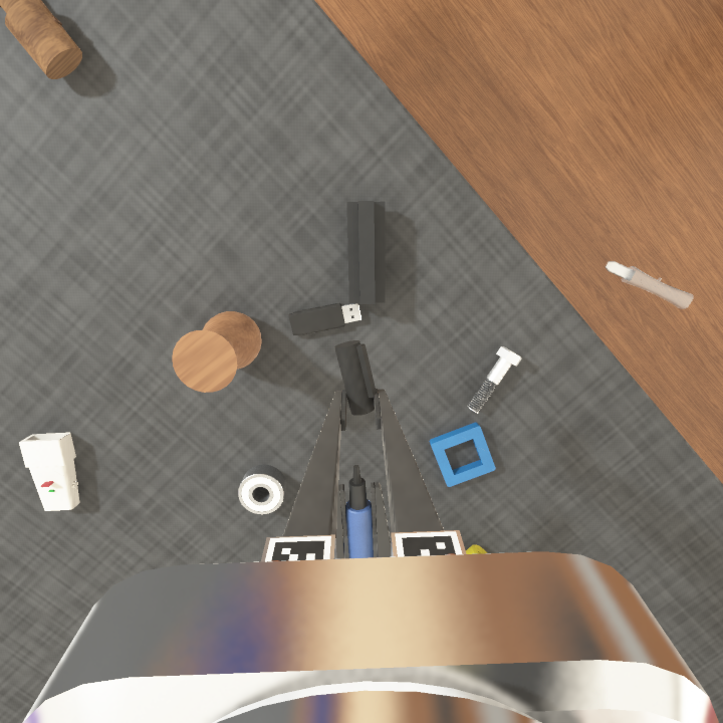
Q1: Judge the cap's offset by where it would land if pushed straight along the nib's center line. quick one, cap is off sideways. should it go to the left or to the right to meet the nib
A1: to the left

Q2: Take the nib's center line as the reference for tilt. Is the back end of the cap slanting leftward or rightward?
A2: It slants leftward.

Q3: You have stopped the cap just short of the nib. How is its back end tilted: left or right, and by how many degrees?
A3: Left, 11°

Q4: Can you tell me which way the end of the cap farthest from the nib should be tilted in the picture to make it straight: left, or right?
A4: Right

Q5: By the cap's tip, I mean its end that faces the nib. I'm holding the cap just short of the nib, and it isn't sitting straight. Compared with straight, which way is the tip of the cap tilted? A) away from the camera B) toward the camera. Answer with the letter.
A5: B

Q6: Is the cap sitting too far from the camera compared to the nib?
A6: No

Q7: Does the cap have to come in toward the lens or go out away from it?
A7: out
